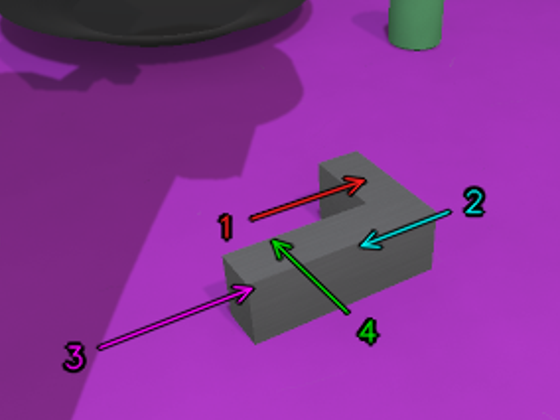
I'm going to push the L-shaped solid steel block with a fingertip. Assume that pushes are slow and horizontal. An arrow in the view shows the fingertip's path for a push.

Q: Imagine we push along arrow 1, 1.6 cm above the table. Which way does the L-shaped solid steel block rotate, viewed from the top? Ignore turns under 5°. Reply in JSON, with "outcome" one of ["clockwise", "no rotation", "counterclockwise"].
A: {"outcome": "clockwise"}
